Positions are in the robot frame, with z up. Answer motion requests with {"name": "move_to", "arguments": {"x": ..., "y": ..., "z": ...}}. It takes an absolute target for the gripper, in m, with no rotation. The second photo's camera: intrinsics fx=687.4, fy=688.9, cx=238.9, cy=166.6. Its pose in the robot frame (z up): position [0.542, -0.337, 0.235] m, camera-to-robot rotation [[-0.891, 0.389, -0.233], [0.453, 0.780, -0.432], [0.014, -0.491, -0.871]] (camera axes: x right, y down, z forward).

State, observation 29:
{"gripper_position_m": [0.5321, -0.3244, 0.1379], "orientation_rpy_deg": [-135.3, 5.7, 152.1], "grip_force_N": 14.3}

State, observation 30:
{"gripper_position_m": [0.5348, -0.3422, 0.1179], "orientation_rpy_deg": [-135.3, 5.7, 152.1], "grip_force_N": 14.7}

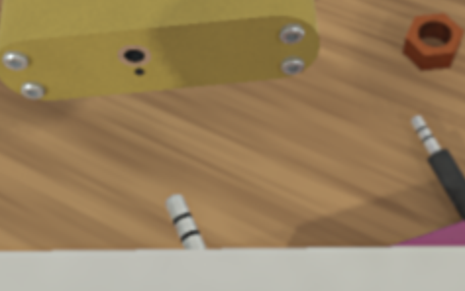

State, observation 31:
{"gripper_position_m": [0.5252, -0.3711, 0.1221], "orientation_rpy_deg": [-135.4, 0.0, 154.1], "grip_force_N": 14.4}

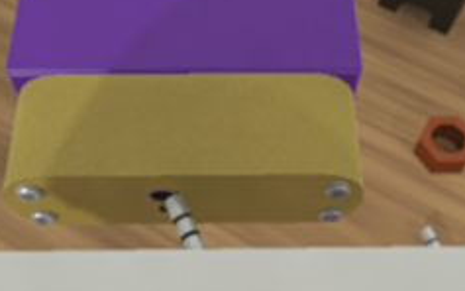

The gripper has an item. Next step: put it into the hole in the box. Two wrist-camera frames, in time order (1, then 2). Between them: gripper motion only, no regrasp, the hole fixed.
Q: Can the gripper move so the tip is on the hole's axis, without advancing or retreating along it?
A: {"name": "move_to", "arguments": {"x": 0.5270, "y": -0.3720, "z": 0.1218}}
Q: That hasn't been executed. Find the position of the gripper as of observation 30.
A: [0.5348, -0.3422, 0.1179]
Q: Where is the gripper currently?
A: [0.5252, -0.3711, 0.1221]
